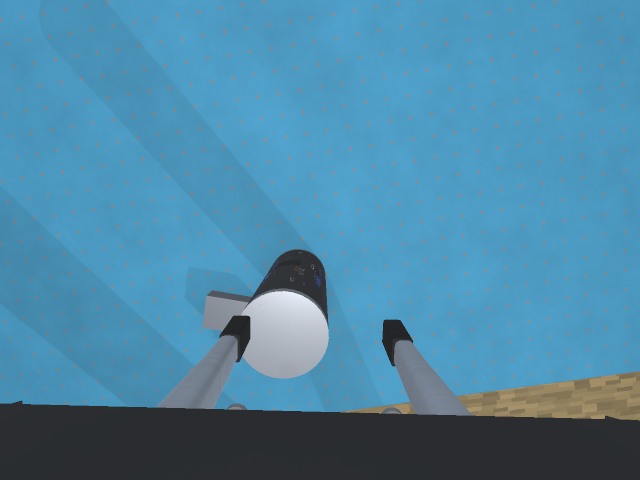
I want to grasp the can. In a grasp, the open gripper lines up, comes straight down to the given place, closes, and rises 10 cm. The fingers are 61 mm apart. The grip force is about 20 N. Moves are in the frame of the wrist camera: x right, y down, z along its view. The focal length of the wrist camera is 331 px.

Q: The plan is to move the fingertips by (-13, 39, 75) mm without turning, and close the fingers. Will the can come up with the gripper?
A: No.

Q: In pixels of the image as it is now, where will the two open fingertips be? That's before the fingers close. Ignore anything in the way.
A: (254, 355) and (343, 357)

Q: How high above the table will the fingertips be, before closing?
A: 100 mm
